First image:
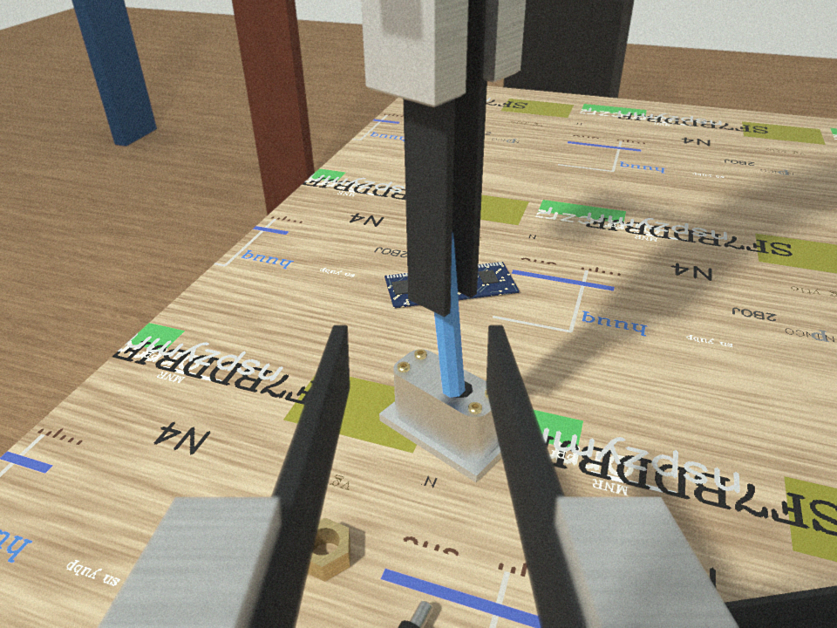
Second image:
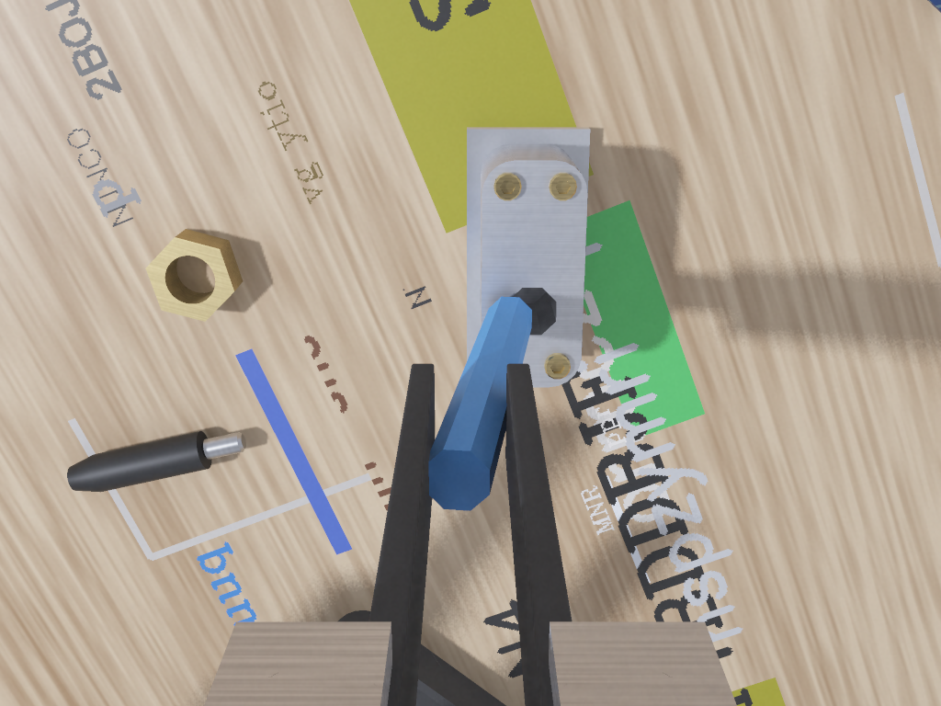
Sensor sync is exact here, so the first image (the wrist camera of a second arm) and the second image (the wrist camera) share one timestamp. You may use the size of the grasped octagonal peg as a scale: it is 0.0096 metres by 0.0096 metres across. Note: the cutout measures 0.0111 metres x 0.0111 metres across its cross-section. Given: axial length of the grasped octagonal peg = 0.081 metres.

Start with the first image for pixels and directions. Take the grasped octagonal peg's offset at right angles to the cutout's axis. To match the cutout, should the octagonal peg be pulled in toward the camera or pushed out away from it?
Pushed out
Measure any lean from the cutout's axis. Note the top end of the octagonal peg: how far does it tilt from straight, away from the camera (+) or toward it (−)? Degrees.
-6°
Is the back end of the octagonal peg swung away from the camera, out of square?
No
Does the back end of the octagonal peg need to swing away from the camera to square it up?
Yes
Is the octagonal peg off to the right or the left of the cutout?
It's off to the left.
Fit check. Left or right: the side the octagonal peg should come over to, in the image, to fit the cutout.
Right
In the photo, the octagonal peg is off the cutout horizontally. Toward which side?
The left side
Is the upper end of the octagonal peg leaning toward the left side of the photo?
Yes
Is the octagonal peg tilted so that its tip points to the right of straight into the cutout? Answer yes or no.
yes
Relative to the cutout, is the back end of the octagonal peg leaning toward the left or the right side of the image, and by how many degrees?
Toward the left side, 4 degrees
